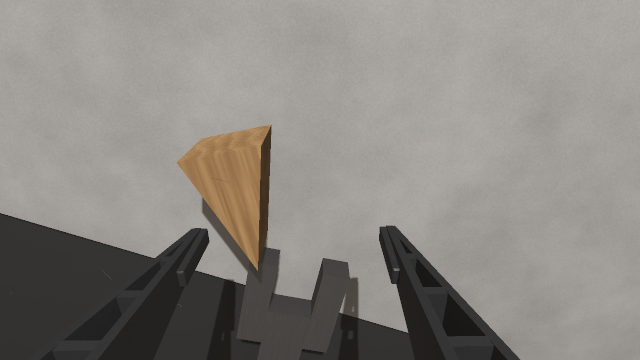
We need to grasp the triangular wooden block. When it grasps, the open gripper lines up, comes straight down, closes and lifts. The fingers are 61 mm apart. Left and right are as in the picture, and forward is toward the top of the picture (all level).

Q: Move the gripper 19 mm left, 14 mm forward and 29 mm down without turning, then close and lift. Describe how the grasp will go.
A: It's held firmly, and lifts cleanly.
